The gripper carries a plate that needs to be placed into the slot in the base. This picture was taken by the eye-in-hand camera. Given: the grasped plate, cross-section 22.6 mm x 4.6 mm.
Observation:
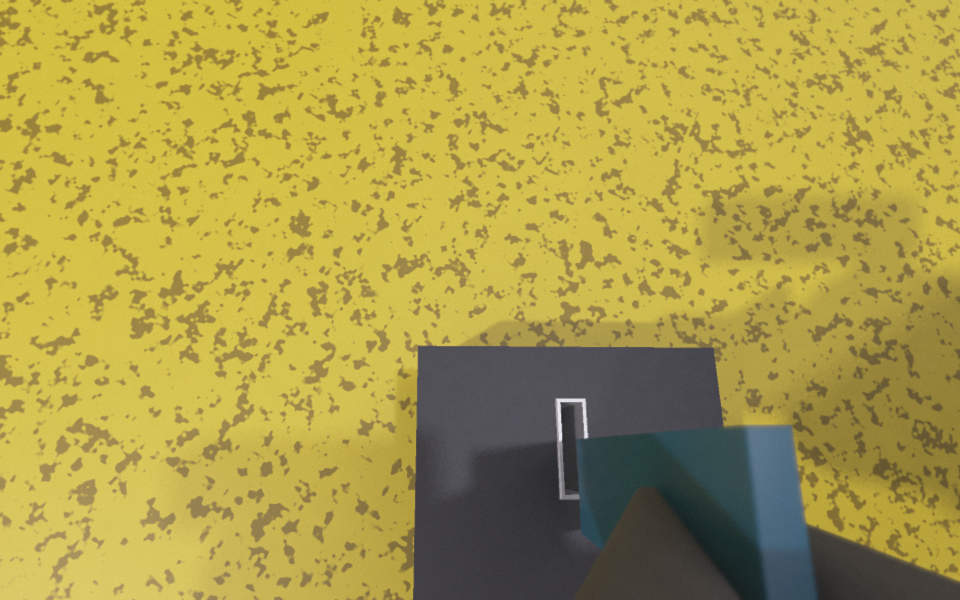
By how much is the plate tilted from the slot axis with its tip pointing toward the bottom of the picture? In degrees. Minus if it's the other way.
-1.0
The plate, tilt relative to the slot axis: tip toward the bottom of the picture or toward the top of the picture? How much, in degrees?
Up, 1.0°
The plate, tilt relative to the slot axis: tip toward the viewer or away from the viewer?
Away
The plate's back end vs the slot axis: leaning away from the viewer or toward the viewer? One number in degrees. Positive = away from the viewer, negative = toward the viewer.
-5.5
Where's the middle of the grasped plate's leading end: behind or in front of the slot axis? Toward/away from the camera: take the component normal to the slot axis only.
Behind
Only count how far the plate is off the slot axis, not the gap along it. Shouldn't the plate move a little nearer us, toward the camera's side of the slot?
Yes
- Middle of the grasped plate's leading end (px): x=587, y=484
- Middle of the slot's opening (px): x=573, y=447
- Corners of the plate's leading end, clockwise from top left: x=576, y=439, x=594, y=439, x=599, y=532, x=580, y=532
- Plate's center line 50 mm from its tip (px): x=646, y=504
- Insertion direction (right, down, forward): [-0.10, 0.27, 0.96]
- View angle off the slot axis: 15.2°
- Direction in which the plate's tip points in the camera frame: [0.00, 0.26, 0.97]
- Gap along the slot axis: 0.79 cm
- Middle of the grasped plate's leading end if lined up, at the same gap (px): x=581, y=447
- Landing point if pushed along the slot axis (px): x=579, y=483
